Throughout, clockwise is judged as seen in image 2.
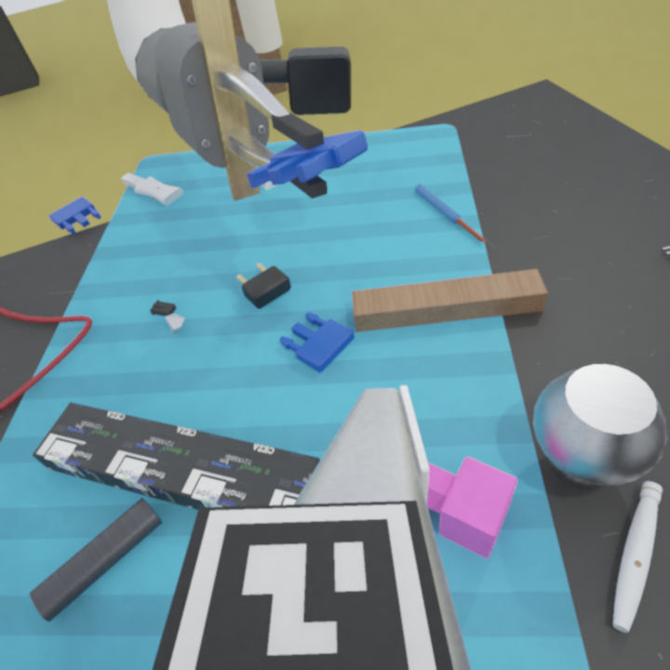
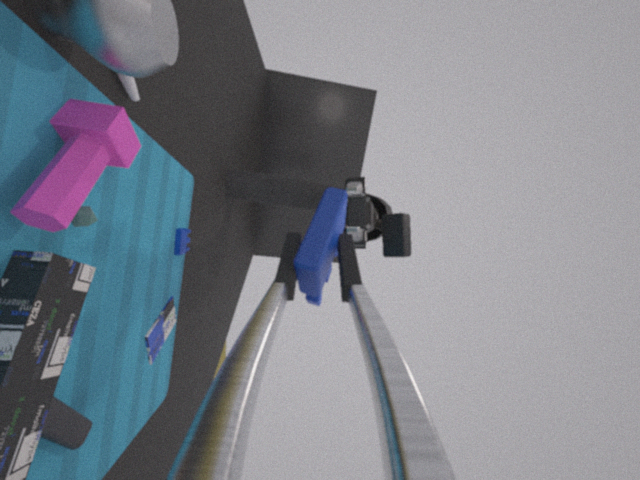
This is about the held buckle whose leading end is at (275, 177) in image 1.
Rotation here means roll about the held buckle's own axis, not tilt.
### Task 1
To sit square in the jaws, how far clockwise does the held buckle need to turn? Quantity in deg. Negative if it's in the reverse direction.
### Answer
-17
